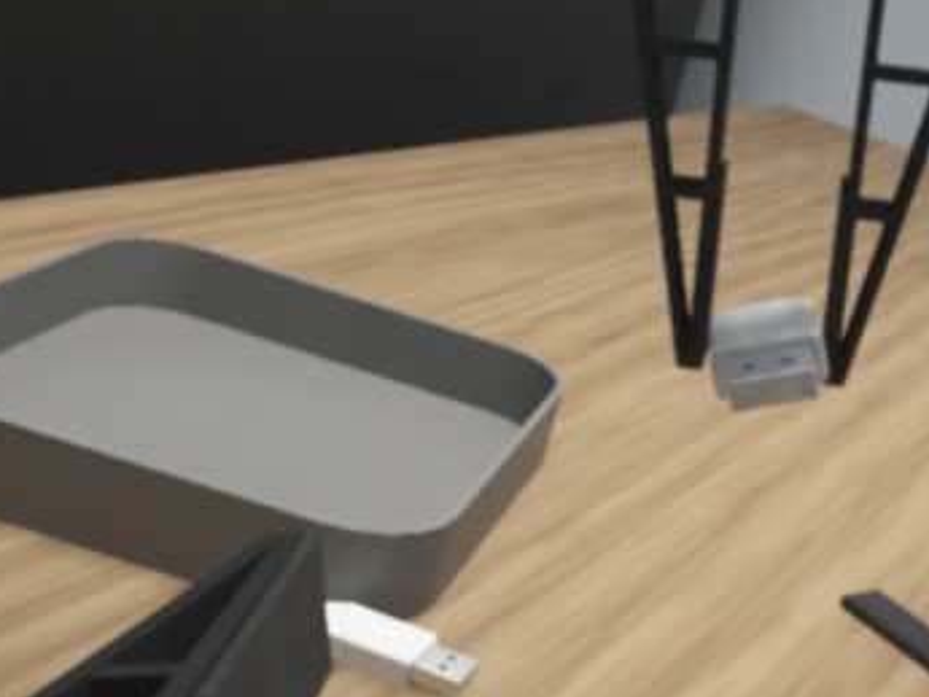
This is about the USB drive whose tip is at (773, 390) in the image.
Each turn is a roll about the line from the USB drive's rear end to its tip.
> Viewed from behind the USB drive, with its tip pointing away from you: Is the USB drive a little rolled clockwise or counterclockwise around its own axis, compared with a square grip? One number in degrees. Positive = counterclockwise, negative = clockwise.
-15.9

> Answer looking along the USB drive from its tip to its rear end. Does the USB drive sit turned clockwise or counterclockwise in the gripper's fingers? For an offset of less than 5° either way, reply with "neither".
Counterclockwise
